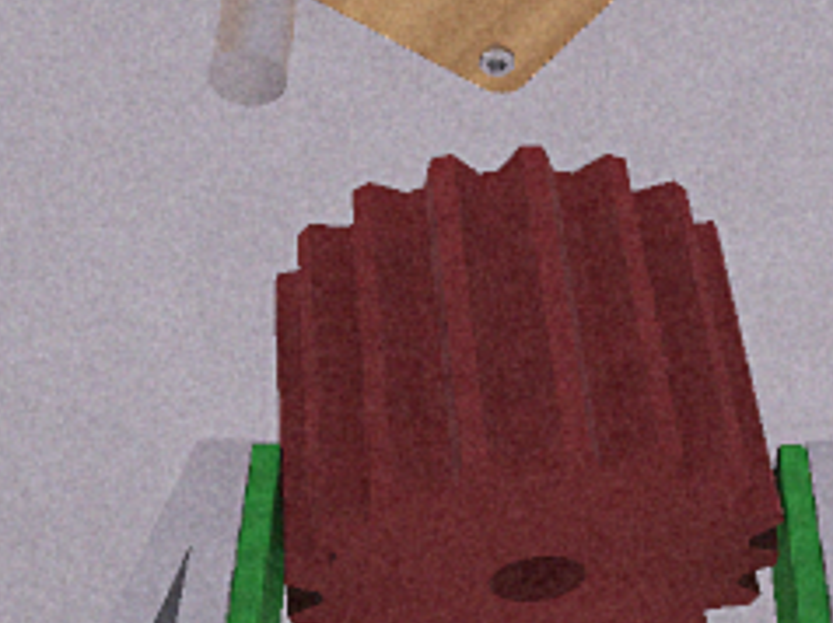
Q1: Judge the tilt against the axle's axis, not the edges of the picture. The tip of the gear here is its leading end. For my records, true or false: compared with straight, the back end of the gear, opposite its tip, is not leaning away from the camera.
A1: False

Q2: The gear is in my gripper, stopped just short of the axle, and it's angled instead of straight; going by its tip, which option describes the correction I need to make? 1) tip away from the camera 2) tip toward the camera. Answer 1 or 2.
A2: 1

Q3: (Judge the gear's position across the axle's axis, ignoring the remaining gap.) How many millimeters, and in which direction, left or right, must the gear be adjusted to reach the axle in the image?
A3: 18.8 mm, left

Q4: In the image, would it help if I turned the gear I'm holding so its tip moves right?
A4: Yes

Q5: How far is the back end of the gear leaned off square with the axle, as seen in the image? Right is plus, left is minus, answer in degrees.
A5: 7°

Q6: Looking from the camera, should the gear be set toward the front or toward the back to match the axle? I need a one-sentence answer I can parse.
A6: It should be set toward the front.

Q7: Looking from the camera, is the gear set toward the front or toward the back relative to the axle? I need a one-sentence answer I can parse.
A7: It is set toward the back.

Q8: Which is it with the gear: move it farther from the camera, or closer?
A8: Move it closer to the camera, 6.8 mm.
